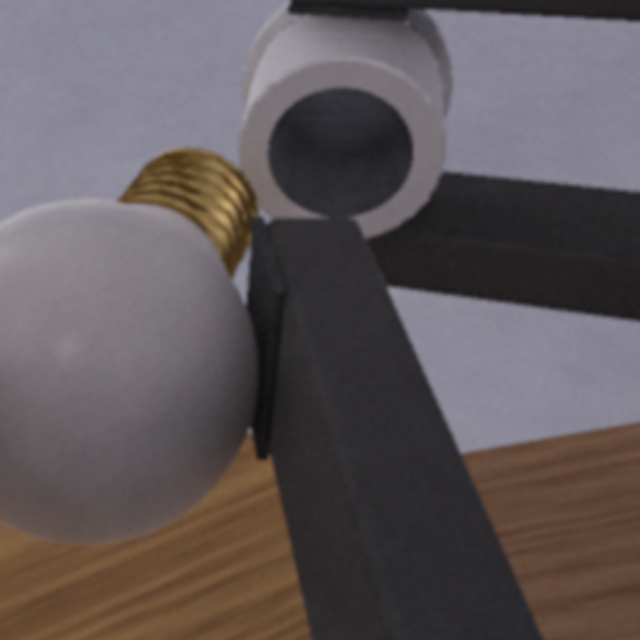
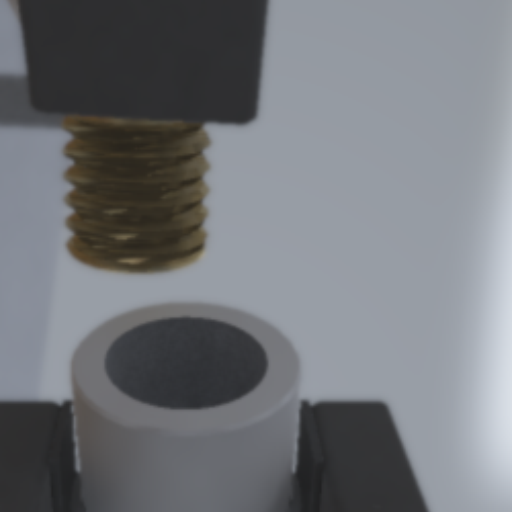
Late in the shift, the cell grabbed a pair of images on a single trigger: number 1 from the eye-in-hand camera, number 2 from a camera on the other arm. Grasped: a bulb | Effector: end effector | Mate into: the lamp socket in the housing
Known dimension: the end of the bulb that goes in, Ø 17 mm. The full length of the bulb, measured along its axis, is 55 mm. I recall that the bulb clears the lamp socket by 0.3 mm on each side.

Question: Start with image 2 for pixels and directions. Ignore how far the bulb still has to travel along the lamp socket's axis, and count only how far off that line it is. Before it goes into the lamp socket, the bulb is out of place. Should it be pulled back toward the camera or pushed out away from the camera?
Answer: Pulled back
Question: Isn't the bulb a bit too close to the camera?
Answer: No
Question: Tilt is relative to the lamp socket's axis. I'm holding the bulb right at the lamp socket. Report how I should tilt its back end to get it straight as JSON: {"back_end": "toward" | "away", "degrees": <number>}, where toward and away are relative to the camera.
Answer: {"back_end": "toward", "degrees": 9}
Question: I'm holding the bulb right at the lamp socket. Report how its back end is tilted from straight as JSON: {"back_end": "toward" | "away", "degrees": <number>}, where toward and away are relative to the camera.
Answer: {"back_end": "away", "degrees": 9}
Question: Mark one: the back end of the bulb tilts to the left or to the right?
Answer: right
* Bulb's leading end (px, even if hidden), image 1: (196, 205)
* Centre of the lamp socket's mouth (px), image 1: (339, 154)
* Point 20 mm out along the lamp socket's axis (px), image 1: (332, 236)
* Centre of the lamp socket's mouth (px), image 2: (186, 360)
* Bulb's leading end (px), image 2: (136, 251)
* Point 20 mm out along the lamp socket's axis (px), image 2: (186, 181)
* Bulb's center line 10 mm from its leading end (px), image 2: (136, 165)
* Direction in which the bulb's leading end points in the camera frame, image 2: [-0.03, 0.85, 0.53]
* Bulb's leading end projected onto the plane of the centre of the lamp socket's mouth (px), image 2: (137, 279)
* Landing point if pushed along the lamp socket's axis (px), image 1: (200, 191)
